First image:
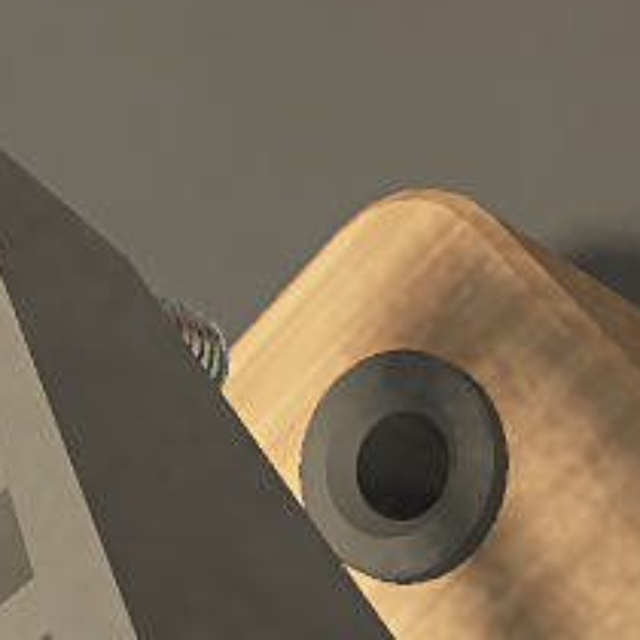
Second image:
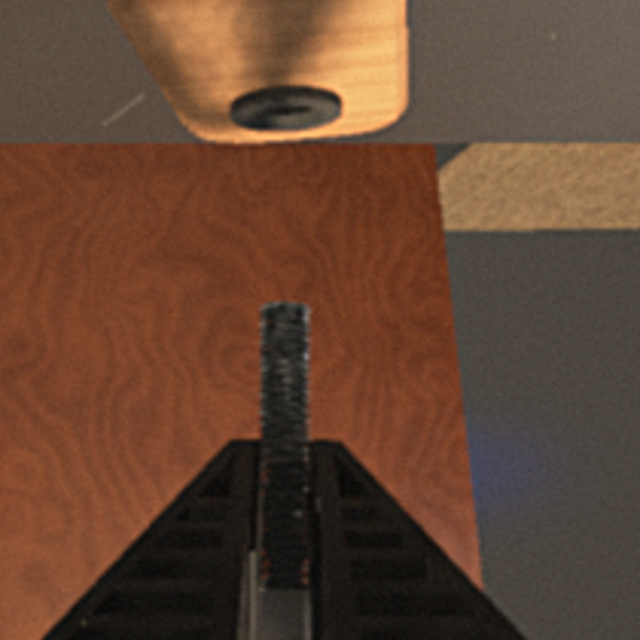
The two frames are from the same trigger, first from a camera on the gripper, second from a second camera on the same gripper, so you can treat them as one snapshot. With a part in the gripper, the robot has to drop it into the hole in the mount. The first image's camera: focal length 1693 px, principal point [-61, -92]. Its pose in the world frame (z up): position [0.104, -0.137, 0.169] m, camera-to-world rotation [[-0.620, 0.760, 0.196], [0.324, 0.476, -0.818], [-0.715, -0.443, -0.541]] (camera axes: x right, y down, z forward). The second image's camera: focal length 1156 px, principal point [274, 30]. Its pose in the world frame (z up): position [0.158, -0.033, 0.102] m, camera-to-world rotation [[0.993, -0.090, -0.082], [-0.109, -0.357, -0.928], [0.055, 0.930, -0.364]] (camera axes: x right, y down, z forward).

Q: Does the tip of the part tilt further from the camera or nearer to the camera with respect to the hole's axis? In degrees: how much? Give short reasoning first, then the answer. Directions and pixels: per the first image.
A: If it were straight, the part would be seen about 43° from end-on
It's seen about 34° from end-on
Its back end leans 43 - 34 = 9° nearer to the camera, so its tip points further from the camera
=> 9° further
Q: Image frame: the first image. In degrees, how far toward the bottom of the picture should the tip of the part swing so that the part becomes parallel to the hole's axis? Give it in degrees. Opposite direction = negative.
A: 1
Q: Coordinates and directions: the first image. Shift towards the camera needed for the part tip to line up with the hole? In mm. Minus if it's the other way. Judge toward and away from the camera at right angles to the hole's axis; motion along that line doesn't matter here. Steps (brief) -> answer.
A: The first image: tip at [183, 366], hole at [389, 459]
The second image: tip at [284, 307], hole at [286, 117]
Let g be the gap along the axis, d the offset away from the first image's camera, and s the offset downward in the first image
s ≈ 0.2 mm
In the first image it looks 15.0 mm out along the axis: 0.59 g + 0.81 d = 15.0
In the second image it looks 29.1 mm out along the axis: 0.96 g + 0.25 d - 0.15 s = 29.1
Solving: g = 31.5 mm, d = -4.4 mm
=> -4.4
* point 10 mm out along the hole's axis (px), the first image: [318, 425]
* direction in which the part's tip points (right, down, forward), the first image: [0.63, 0.40, 0.66]
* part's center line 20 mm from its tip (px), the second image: [284, 443]
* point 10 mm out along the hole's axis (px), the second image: [290, 176]
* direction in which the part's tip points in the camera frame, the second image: [0.01, -0.87, 0.49]
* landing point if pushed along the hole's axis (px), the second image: [273, 111]
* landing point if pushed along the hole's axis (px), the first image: [431, 481]
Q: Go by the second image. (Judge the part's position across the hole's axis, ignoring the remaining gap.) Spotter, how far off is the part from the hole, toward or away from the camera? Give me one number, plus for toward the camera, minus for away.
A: +4.0 mm
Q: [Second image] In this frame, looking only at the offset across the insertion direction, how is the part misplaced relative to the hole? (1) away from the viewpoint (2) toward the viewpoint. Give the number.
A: 2
